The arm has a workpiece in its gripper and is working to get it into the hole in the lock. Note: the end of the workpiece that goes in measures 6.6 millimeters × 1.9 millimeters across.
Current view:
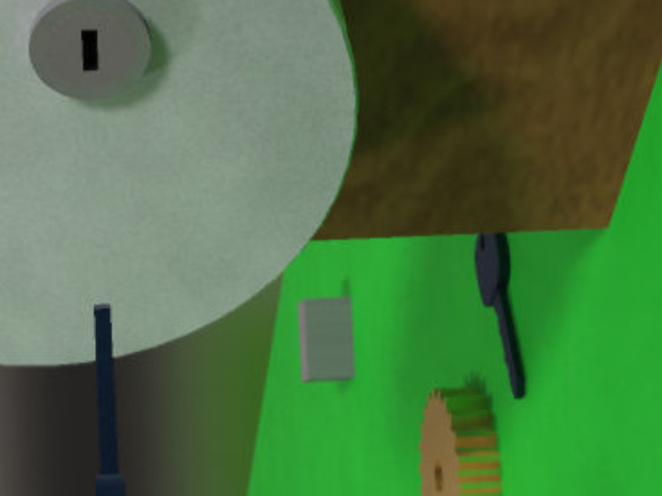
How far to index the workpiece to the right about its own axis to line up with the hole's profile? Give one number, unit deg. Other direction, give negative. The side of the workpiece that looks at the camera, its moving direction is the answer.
0
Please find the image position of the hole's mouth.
[89, 50]
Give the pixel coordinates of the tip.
[102, 310]
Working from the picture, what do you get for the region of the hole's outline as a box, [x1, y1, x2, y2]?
[81, 29, 98, 71]
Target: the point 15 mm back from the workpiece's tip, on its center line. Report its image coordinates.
[106, 406]
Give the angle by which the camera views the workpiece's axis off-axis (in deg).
46
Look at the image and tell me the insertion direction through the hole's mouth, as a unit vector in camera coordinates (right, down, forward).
[-0.05, -0.77, 0.64]
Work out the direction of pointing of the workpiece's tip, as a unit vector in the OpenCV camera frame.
[-0.05, -0.77, 0.64]
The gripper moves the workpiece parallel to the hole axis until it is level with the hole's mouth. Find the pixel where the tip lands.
[90, 49]
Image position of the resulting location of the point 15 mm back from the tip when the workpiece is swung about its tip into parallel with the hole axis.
[106, 406]
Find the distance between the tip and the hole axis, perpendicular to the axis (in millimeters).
0.1
